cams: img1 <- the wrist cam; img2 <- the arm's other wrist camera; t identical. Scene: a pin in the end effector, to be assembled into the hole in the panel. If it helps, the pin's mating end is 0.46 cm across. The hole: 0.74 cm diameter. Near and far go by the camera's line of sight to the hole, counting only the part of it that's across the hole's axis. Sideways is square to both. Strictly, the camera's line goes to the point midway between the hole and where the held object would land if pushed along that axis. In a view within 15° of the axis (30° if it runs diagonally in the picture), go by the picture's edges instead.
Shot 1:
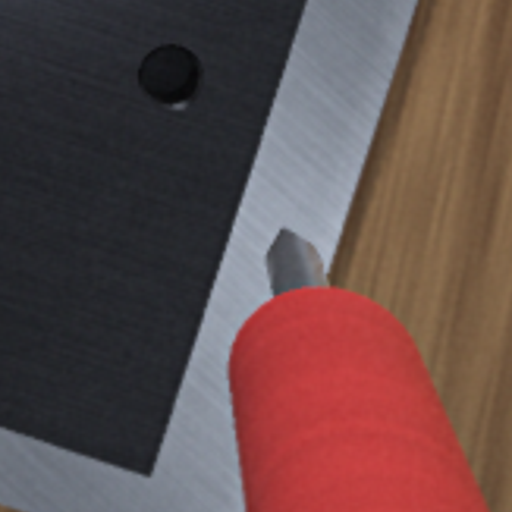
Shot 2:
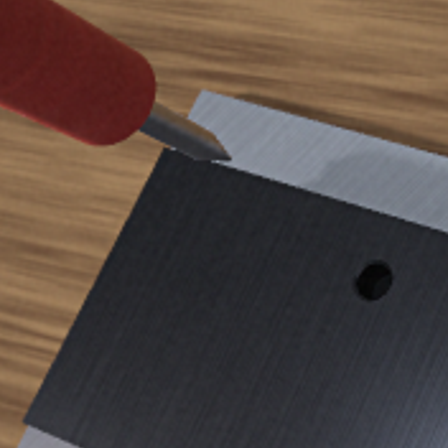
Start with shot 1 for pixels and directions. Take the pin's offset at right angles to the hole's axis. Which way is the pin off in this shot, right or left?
It's off to the right.

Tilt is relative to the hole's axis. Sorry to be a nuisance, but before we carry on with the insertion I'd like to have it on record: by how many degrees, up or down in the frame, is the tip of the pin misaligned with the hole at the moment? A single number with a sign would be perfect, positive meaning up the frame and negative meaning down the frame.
+4°

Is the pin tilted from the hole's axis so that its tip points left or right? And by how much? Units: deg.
8° right

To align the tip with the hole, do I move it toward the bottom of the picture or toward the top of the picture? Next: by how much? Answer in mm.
3.1 mm up

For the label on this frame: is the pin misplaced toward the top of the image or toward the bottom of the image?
Bottom
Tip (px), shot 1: (284, 230)
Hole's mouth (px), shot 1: (171, 77)
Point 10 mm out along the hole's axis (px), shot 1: (184, 94)
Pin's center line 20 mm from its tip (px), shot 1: (313, 335)
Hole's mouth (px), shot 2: (372, 280)
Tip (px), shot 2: (229, 159)
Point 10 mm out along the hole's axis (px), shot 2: (346, 263)
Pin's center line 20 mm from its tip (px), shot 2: (141, 113)
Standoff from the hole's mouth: 50.7 mm
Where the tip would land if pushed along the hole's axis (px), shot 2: (388, 269)
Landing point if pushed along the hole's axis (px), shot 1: (187, 100)
